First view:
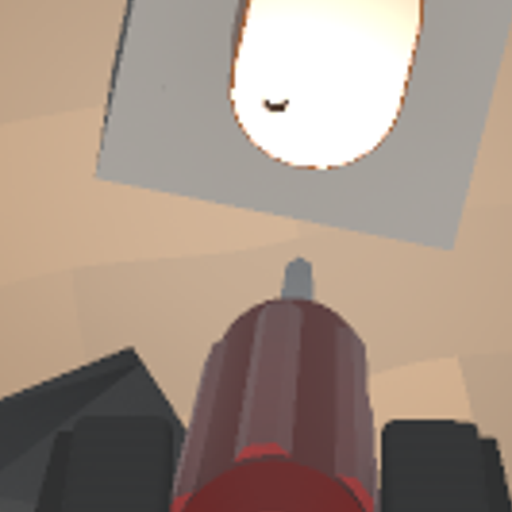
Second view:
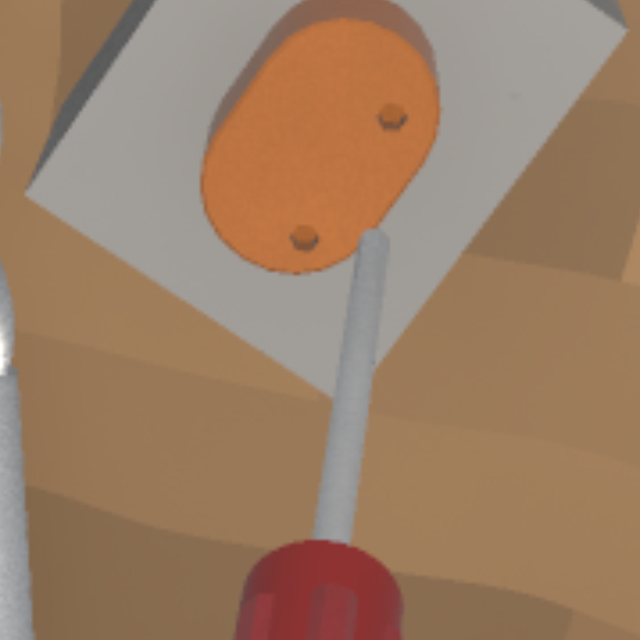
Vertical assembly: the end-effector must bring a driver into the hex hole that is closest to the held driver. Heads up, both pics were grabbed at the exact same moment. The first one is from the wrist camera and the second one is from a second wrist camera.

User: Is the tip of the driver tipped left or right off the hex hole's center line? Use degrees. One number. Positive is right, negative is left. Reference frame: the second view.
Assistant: 4
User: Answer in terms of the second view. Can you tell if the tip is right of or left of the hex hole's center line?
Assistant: Left
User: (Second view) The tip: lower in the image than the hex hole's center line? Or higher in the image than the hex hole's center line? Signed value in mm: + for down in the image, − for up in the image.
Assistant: -1
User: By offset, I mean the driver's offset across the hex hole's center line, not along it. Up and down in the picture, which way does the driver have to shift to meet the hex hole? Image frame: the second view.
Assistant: Down
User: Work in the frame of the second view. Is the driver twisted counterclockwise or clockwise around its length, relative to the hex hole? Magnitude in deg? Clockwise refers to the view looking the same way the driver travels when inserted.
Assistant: Unclear from this view: somewhere between 3 degrees clockwise and 28 degrees counterclockwise. A closer look or another angle would help.
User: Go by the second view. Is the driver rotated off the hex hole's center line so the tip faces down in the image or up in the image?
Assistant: Up
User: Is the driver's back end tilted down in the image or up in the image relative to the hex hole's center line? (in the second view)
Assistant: Down
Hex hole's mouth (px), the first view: (275, 101)
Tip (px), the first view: (299, 271)
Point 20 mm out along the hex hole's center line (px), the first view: (276, 153)
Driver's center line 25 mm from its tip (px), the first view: (296, 306)
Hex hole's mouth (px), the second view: (392, 117)
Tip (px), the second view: (374, 240)
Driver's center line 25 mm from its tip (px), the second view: (356, 368)
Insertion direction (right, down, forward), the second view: [0.03, -0.37, 0.93]
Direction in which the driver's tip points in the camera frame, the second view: [0.10, -0.58, 0.81]
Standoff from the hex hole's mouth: 58 mm
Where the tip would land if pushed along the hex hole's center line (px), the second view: (374, 107)
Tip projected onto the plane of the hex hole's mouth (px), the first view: (294, 103)
